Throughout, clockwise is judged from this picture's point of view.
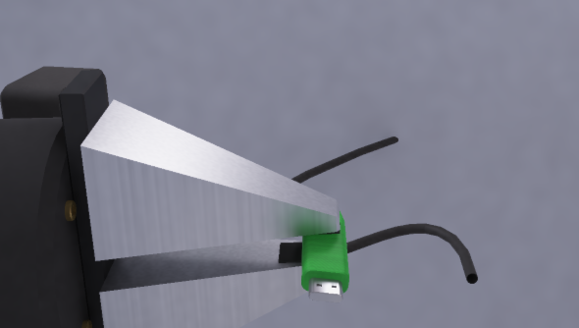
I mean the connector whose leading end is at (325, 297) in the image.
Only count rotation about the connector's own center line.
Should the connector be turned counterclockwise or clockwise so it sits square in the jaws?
counterclockwise
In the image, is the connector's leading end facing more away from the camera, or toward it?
toward
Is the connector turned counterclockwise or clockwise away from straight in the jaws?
clockwise
